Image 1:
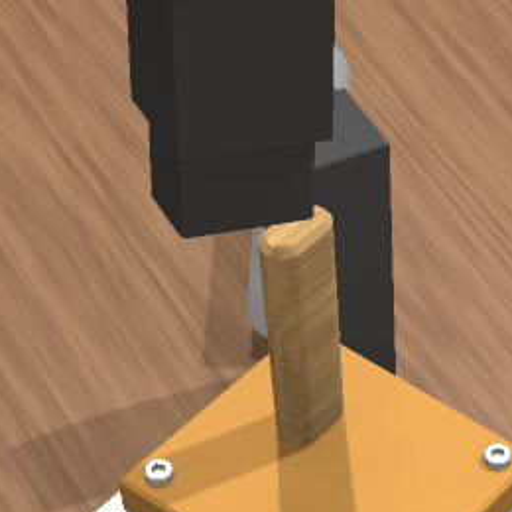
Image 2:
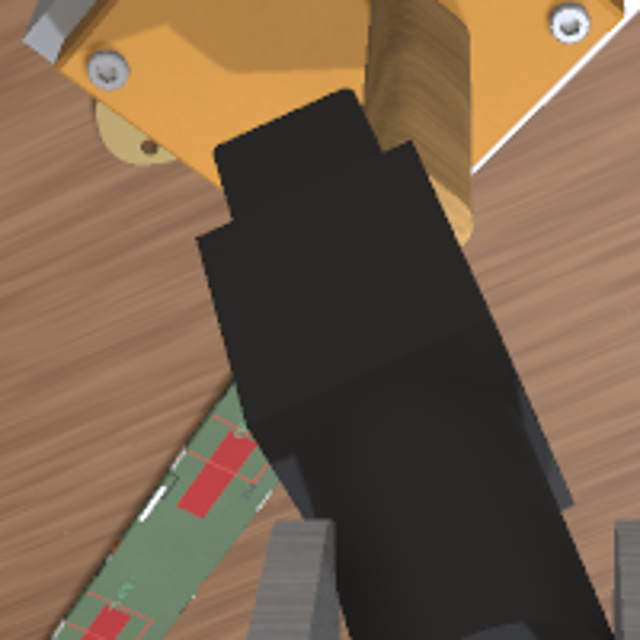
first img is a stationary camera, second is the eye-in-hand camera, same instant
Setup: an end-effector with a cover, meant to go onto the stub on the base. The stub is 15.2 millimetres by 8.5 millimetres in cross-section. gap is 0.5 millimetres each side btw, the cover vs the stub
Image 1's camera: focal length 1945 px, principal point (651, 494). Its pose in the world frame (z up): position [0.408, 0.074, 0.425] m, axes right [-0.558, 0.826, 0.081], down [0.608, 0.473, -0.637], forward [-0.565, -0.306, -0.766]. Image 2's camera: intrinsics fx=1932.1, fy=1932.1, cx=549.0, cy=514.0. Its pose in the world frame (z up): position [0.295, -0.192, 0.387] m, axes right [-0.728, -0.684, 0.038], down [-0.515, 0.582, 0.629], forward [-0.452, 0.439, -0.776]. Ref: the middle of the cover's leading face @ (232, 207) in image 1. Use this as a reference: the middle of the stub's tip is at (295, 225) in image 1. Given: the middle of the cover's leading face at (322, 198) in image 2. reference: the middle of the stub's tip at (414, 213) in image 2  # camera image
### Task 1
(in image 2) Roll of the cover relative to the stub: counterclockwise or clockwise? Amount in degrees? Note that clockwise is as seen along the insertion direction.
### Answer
Clockwise, 28 degrees
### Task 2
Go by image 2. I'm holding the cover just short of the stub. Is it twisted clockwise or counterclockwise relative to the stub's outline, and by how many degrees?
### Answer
Clockwise, 28 degrees.
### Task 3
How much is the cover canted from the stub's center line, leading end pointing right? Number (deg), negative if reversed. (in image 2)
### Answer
-14
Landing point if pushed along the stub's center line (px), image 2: (328, 138)
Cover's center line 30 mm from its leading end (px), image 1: (229, 35)
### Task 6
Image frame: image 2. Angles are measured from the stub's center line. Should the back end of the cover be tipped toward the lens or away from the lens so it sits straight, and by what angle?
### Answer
Toward the lens, 2°
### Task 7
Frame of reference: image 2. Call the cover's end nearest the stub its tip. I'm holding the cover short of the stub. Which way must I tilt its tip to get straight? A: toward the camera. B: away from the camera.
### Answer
B
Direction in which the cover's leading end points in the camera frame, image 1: [-0.11, 0.81, 0.58]
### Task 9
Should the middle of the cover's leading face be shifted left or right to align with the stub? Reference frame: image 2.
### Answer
Right
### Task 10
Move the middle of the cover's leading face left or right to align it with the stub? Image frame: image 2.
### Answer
Right
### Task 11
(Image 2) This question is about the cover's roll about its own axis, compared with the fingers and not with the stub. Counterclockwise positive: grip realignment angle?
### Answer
-18°
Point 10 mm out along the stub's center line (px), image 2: (413, 258)
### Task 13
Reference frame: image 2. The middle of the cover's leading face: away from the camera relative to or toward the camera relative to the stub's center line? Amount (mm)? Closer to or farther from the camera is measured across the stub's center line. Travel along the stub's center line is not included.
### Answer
Toward, 8.6 mm
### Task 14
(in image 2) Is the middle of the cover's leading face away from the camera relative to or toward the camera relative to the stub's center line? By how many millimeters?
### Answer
Toward, 8.6 mm
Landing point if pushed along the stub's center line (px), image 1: (239, 265)
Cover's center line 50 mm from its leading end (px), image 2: (431, 503)
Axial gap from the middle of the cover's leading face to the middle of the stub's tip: 13.2 mm
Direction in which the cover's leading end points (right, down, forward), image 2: [-0.28, -0.66, 0.70]
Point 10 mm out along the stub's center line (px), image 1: (291, 182)
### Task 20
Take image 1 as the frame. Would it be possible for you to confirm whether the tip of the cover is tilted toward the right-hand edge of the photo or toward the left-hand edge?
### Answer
It is tilted toward the left-hand edge.
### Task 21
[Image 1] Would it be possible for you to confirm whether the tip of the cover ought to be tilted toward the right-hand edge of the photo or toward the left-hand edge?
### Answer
It ought to be tilted toward the right-hand edge.
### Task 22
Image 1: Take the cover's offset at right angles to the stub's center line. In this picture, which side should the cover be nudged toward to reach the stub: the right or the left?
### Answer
It should be nudged toward the right.
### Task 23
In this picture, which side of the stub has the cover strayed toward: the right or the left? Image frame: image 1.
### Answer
It has strayed toward the left.
